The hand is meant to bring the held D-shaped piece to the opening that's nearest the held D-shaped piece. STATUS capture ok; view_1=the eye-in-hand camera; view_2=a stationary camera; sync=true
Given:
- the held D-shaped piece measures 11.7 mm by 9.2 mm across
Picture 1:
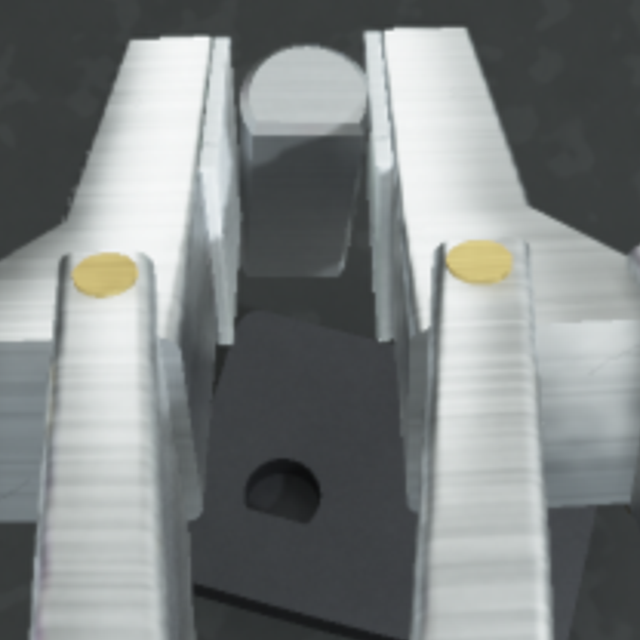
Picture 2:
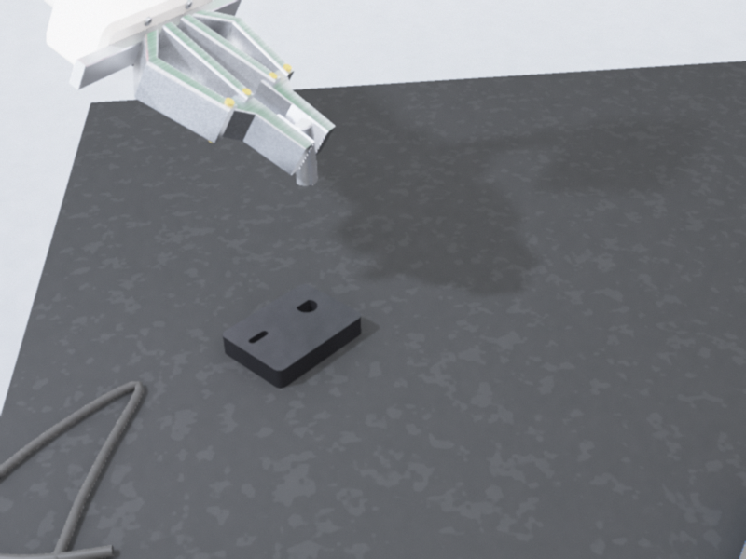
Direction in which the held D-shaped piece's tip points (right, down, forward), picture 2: [0.04, 0.80, 0.60]
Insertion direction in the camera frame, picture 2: [0.01, 0.81, 0.58]
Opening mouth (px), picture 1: (282, 495)
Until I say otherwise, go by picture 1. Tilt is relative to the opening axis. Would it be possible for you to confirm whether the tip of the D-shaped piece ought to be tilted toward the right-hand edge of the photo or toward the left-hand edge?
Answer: It ought to be tilted toward the right-hand edge.
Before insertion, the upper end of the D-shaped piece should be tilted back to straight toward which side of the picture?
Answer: Left
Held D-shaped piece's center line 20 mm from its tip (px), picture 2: (303, 147)
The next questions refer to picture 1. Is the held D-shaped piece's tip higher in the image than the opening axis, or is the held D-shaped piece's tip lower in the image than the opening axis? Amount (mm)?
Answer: 5.4 mm higher
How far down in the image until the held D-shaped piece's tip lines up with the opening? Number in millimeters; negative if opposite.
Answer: 5.4
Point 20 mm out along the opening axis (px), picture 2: (305, 278)
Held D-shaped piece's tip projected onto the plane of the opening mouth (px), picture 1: (290, 463)
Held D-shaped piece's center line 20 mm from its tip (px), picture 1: (300, 167)
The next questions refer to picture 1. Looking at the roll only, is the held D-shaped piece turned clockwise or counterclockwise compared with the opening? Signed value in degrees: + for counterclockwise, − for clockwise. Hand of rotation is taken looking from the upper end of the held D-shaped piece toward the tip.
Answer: 17
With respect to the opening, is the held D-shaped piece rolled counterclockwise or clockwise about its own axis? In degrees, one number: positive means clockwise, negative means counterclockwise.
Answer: -17
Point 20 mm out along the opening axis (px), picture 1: (281, 462)
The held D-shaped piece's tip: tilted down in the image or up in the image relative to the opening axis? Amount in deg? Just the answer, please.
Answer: 1° up
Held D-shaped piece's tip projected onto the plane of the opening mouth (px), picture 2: (313, 309)
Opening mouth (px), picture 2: (306, 306)
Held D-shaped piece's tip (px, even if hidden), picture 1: (292, 251)
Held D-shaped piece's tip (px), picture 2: (306, 181)
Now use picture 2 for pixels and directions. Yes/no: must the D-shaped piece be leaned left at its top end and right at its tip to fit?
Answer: no
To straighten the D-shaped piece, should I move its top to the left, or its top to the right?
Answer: Top to the right
